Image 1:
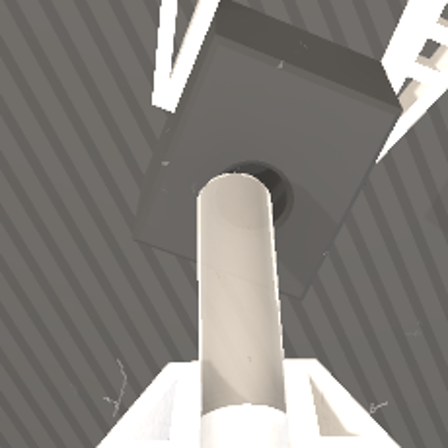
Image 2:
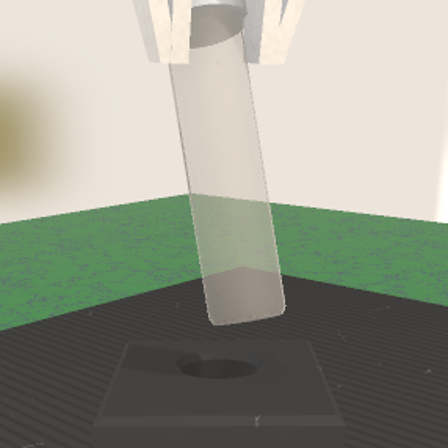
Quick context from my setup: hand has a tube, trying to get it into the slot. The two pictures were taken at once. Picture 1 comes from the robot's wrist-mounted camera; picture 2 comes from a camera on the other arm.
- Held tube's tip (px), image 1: (234,197)
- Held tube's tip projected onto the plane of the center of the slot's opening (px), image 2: (247,369)
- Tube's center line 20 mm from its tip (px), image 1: (238,302)
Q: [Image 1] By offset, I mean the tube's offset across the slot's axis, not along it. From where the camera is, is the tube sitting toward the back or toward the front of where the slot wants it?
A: front
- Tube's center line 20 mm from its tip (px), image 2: (225,175)
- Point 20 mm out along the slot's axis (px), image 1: (254,262)
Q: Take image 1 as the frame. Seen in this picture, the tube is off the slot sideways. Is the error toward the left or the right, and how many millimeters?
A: Toward the left, 3 mm
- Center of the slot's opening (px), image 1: (251,199)
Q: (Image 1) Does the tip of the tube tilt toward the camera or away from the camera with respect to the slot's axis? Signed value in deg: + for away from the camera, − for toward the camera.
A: -20
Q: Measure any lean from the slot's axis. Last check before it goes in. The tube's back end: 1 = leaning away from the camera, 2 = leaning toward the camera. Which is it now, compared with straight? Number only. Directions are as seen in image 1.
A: 1
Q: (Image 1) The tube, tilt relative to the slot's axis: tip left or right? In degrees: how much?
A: 1° left
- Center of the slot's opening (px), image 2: (219,364)
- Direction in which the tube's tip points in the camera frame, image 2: [0.16, 0.99, 0.03]
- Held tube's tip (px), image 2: (248,319)
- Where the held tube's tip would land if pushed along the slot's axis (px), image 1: (233,177)
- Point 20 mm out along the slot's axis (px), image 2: (218,223)
